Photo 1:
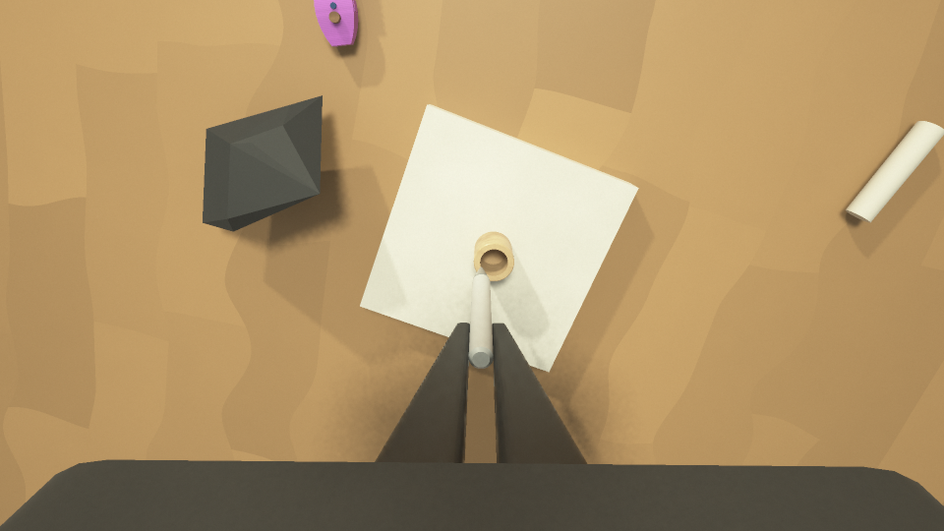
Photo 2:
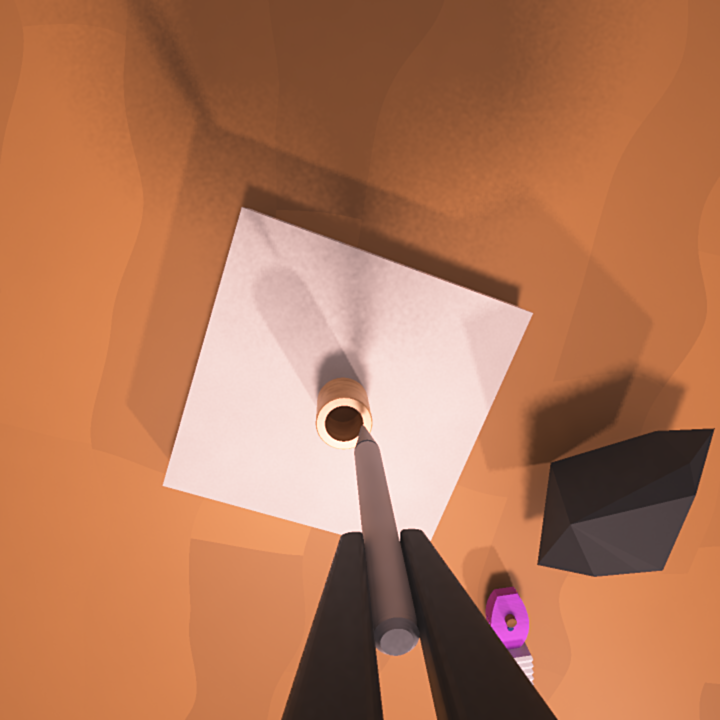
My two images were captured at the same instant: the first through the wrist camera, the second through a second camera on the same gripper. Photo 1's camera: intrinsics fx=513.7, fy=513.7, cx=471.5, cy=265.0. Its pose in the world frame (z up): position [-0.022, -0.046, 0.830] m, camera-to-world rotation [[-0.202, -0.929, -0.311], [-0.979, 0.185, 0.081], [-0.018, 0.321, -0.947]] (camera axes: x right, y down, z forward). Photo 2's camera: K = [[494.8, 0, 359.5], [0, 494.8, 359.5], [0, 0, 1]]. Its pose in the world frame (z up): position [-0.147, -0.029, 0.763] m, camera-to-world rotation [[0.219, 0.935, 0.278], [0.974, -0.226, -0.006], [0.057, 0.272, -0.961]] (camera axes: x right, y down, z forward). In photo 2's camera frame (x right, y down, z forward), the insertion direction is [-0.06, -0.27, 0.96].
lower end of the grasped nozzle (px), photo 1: (481, 268)
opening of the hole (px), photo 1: (494, 262)
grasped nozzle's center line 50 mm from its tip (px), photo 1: (481, 320)
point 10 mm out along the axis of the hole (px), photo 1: (494, 270)
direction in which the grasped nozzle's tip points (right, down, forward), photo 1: [0.02, -0.32, 0.95]
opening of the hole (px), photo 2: (344, 423)
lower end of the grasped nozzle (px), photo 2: (363, 427)
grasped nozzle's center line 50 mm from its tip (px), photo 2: (380, 534)
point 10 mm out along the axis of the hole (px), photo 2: (345, 438)
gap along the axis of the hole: 5.2 mm
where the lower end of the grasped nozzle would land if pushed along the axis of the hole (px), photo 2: (362, 420)
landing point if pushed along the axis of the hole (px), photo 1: (481, 264)
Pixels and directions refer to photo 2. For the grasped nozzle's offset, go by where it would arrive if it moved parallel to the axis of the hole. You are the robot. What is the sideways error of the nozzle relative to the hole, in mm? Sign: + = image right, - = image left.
+5.4 mm
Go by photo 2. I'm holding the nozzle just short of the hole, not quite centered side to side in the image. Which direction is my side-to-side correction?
Leftward.
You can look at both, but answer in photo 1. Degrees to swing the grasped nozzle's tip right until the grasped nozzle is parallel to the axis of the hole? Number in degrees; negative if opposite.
0
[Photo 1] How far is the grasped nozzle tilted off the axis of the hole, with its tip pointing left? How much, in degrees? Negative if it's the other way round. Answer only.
0
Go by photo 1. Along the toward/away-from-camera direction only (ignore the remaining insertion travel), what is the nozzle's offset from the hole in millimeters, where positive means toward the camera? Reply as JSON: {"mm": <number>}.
{"mm": -0.6}
